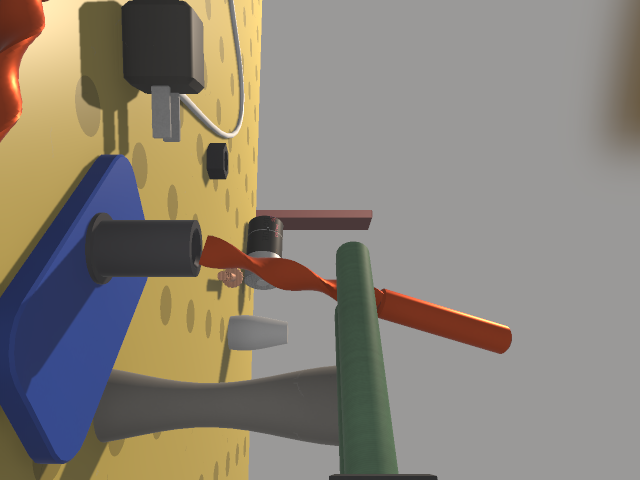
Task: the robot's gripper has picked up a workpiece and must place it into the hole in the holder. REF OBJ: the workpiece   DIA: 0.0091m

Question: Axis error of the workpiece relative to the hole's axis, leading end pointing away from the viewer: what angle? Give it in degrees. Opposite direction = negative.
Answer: -11
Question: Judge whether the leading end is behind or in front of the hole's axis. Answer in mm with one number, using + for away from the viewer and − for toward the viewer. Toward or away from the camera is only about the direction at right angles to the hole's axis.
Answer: 3.1
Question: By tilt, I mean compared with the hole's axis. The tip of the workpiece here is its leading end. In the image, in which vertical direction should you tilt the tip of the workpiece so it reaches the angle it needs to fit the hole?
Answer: Down
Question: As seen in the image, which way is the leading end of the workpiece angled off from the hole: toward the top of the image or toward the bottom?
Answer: top
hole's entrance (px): (196, 248)
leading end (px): (203, 249)
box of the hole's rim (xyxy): [192, 231, 200, 264]
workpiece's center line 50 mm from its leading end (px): (365, 298)
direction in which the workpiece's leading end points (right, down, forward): [-0.94, -0.30, -0.18]
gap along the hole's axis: 1.3 mm
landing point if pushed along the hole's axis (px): (198, 249)
